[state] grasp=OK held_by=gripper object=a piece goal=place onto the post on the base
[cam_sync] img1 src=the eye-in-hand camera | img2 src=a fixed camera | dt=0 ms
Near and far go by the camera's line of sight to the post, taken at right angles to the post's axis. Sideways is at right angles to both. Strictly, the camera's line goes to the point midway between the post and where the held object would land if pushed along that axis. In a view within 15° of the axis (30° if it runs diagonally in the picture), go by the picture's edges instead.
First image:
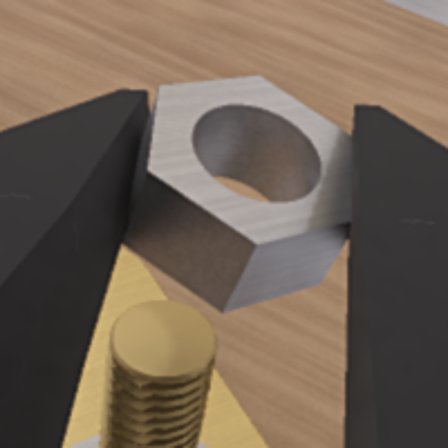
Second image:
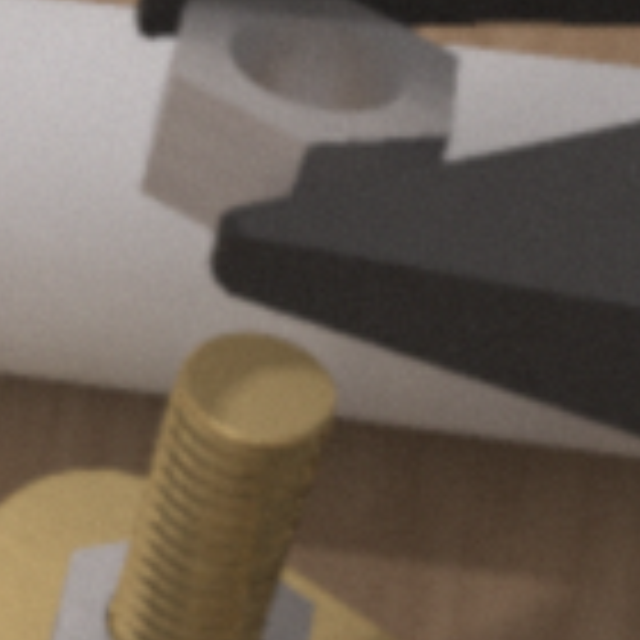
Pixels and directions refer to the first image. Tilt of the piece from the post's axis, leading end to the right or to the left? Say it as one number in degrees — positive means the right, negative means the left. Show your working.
Leading end at (225, 223)
10 mm back along its center line: (257, 152)
If it were straight, that would be at (240, 141)
The difference has a component of 18.4 px to the right
At about 10.98 px/mm, that's 18.4 / 10.98 = 1.7 mm
Its tail end leans asin(1.7 / 10) = 10° that way, so its leading end points to the left
Answer: -10
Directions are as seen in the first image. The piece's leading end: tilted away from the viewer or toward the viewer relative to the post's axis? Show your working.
Leading end at (225, 223)
10 mm back along its center line: (257, 152)
If it were straight, that would be at (240, 141)
The difference has a component of 7.0 px toward the viewer
At about 6.35 px/mm, that's 7.0 / 6.35 = 1.1 mm
Its tail end leans asin(1.1 / 10) = 6° that way, so its leading end points away from the viewer
Answer: Away
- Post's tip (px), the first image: (164, 336)
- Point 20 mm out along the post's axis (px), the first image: (184, 194)
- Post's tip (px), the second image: (258, 384)
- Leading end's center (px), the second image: (279, 184)
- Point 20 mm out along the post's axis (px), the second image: (318, 191)
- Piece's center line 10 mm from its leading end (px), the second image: (317, 66)
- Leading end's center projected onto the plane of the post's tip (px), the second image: (232, 344)
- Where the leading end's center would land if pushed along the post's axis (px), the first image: (204, 337)
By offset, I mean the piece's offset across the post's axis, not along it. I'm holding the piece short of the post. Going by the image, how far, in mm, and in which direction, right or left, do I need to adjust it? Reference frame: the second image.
2.7 mm, right
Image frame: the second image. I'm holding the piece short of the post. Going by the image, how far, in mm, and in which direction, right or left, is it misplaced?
2.7 mm, left
